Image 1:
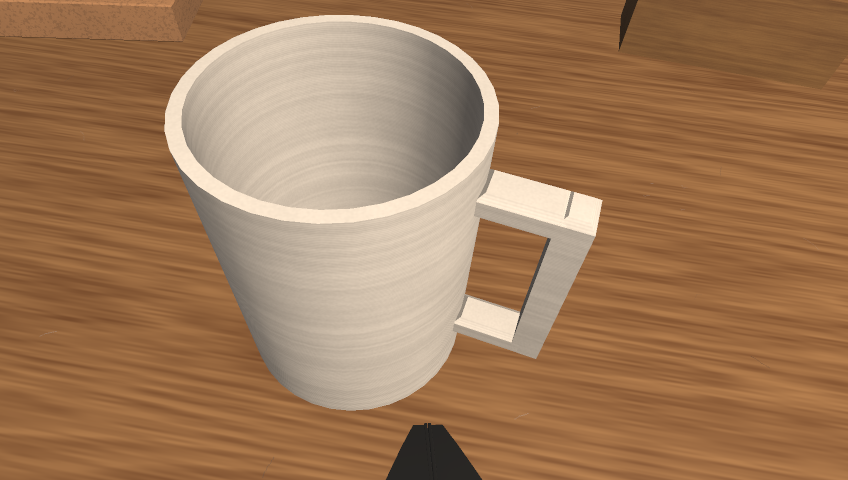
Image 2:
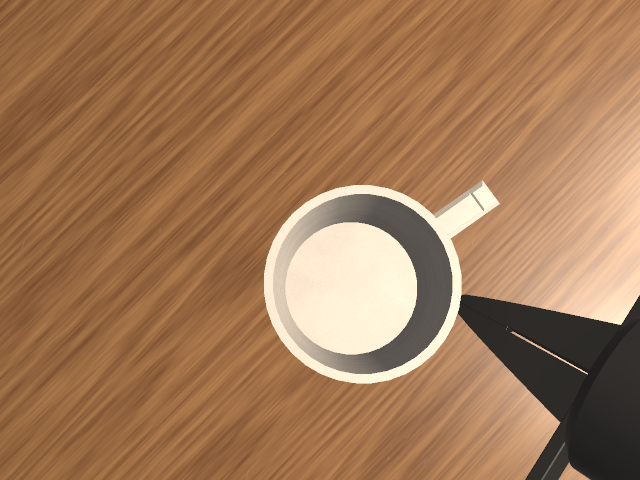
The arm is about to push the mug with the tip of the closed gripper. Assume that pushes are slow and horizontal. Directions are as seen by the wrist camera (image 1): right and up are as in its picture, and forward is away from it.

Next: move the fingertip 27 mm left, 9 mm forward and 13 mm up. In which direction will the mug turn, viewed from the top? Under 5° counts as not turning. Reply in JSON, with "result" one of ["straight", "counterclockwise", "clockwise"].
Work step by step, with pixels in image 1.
The push goes from [427, 433] to [342, 380].
In image 1, it goes mostly left.
The center of mass is at [370, 249]. Projected to the push's height, it's at [372, 298].
The push's line passes below the center of mass.
Pushing left, below the center of mass, turns it clockwise.
Answer: {"result": "clockwise"}

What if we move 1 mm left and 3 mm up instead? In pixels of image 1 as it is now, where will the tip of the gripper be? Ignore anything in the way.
[423, 423]
